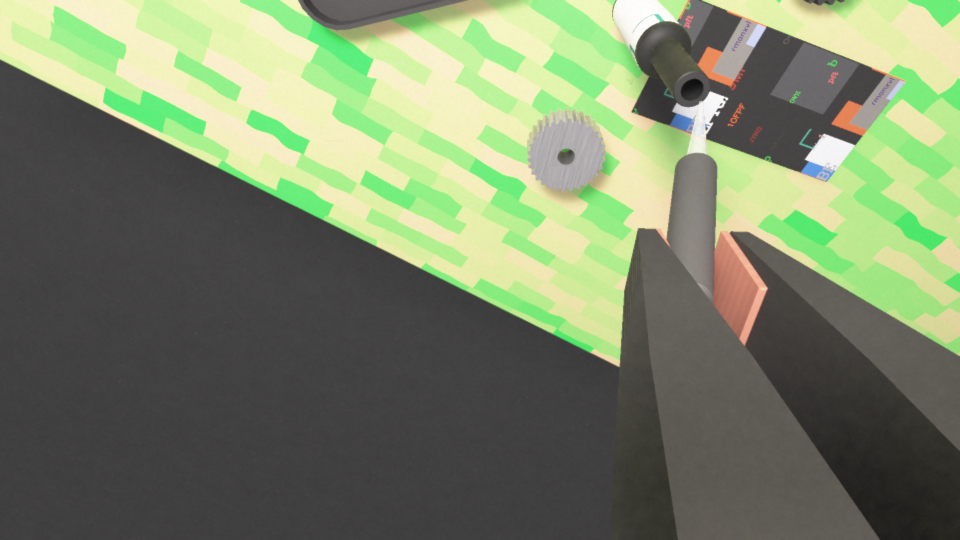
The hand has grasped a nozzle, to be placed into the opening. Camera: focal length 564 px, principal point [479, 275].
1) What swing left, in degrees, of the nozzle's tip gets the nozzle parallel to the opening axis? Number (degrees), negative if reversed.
14

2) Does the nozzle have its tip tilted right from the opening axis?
yes

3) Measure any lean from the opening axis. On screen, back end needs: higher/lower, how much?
Higher, 8°

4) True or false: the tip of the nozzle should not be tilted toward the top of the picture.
True

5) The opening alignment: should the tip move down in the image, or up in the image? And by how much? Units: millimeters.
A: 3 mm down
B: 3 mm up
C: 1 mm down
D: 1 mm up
B

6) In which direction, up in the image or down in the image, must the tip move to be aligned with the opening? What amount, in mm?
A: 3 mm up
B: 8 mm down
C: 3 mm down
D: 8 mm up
A

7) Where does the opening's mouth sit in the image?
[692, 89]

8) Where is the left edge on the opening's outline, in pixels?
[680, 89]

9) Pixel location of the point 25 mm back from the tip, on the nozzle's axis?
[698, 141]

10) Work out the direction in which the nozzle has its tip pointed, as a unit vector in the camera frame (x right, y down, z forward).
[0.30, -0.68, 0.67]

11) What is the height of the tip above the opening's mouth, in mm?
5

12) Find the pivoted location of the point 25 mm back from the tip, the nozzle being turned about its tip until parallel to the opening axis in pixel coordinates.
[722, 131]

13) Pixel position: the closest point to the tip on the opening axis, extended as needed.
[695, 94]

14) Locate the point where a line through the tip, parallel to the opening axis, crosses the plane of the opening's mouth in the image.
[697, 98]

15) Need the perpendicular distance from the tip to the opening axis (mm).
4
